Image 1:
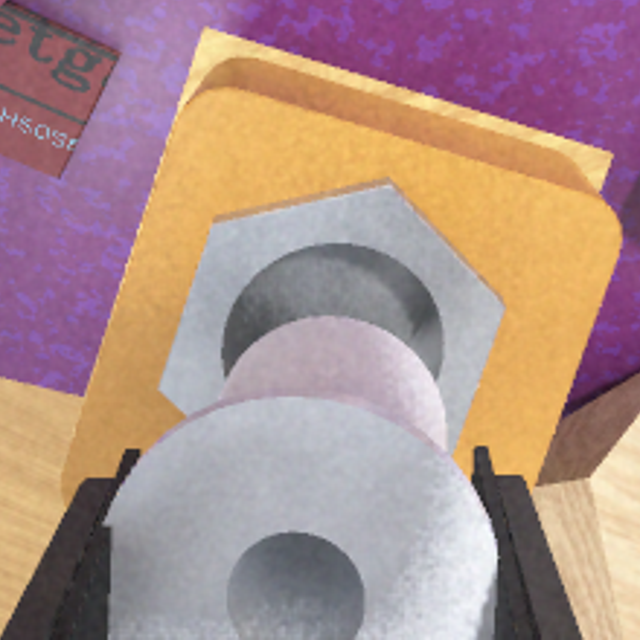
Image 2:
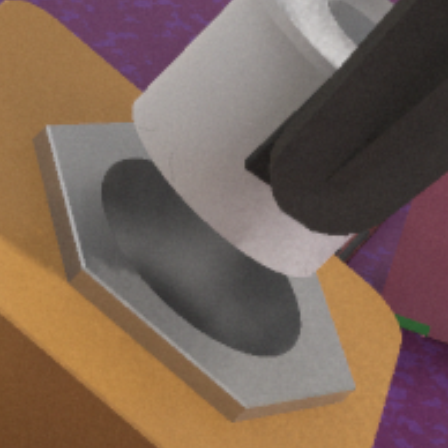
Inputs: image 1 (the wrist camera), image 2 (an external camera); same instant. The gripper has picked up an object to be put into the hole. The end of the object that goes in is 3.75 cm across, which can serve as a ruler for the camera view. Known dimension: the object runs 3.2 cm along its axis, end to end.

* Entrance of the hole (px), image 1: [334, 349]
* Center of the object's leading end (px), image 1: [330, 429]
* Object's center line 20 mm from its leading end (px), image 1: [311, 522]
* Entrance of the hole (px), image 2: [201, 255]
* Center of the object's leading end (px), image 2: [225, 184]
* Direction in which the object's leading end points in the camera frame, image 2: [-0.61, 0.70, 0.37]
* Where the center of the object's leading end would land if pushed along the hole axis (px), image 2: [173, 236]
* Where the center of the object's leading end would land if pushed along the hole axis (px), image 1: [332, 379]
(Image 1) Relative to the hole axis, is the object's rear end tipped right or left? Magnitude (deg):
6° left
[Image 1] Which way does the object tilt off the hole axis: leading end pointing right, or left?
Right
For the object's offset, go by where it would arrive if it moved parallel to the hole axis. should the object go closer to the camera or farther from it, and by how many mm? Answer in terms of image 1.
closer to the camera, 6 mm
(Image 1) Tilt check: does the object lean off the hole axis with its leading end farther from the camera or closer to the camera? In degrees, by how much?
3° farther
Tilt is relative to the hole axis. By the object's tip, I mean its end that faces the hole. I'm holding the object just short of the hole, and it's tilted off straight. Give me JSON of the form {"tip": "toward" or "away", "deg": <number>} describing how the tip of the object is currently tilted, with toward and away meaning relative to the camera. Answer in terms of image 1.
{"tip": "away", "deg": 3}
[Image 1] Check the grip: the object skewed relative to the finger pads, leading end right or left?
Right
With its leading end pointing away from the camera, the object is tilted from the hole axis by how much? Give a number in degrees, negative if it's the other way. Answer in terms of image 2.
-7
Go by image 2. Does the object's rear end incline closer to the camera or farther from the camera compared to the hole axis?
Farther
